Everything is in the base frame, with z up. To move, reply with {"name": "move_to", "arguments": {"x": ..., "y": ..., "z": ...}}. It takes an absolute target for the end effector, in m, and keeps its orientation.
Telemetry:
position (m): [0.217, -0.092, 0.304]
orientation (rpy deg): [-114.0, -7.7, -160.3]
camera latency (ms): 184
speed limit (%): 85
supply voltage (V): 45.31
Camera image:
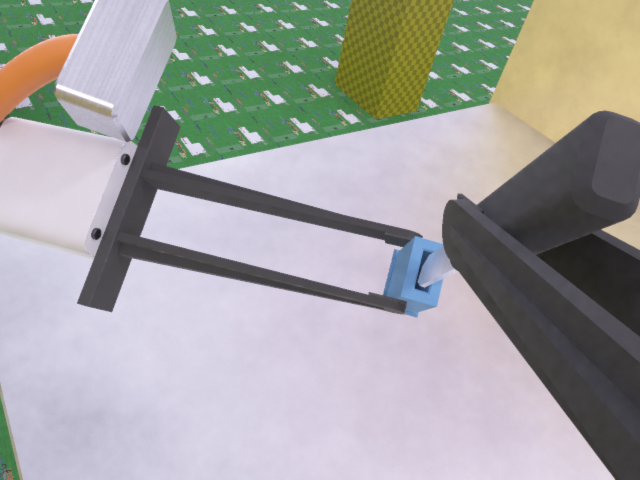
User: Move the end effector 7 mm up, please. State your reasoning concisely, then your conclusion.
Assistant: Now at [0.217, -0.092, 0.304]
Move by [0.000, 0.000, 0.007]
x: 0.217 + 0.000 = 0.217
y: -0.092 + 0.000 = -0.092
z: 0.304 + 0.007 = 0.311
Answer: {"name": "move_to", "arguments": {"x": 0.217, "y": -0.092, "z": 0.311}}
